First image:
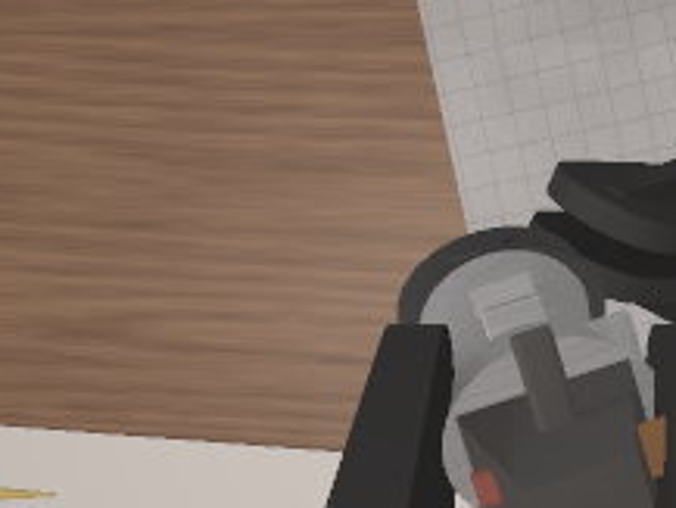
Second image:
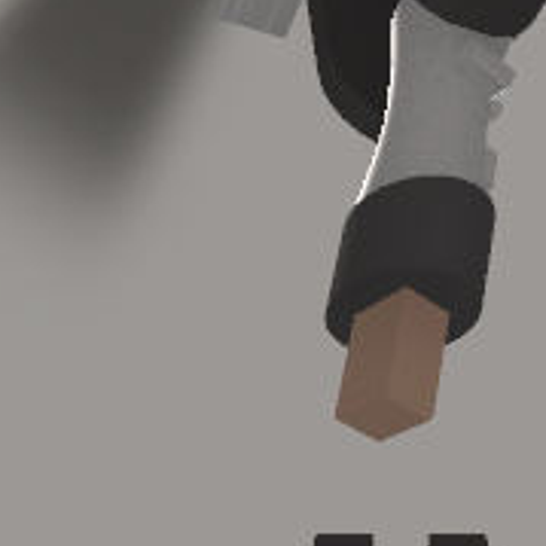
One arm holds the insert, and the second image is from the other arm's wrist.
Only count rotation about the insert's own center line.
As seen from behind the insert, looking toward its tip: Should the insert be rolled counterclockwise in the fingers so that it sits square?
No

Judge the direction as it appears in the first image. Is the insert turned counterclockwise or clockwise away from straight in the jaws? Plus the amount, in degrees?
17° counterclockwise

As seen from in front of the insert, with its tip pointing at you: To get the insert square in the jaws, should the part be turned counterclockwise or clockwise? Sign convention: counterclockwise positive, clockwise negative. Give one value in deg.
17
